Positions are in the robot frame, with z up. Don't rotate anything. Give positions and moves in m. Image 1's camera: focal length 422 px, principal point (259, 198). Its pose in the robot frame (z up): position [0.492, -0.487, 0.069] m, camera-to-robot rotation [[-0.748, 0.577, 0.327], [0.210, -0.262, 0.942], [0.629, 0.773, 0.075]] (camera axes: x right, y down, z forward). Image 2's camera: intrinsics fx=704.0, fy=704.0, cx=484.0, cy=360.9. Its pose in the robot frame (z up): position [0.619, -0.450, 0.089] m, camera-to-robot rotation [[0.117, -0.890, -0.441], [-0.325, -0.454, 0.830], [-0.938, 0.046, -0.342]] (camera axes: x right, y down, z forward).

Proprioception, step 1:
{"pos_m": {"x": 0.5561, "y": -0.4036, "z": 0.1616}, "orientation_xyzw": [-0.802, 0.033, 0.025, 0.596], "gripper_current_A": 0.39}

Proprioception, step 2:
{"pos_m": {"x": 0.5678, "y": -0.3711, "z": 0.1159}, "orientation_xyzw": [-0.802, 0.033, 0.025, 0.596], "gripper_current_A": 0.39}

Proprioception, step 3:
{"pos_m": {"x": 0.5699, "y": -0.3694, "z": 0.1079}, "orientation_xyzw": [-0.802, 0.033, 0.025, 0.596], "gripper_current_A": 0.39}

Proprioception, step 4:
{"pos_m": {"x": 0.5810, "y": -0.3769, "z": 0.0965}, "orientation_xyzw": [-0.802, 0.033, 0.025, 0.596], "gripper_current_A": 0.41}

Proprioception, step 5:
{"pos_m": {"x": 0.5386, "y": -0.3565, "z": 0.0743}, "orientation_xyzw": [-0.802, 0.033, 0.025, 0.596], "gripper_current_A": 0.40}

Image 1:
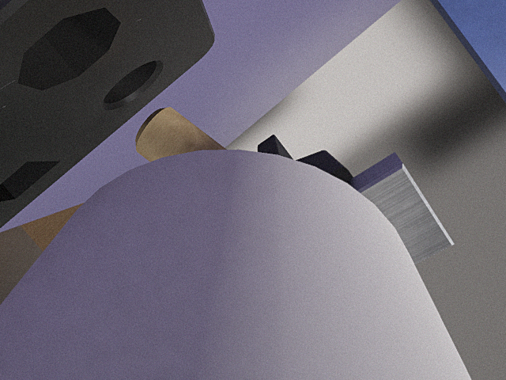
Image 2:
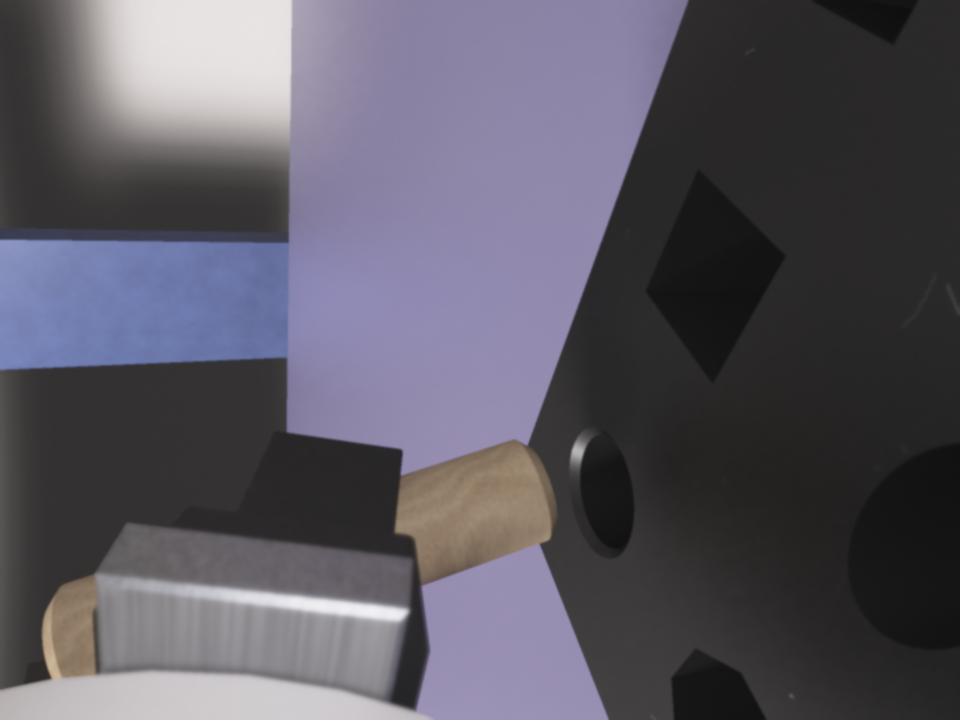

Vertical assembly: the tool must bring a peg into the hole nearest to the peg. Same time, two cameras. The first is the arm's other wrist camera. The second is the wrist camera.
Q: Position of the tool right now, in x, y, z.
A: {"x": 0.5386, "y": -0.3565, "z": 0.0743}
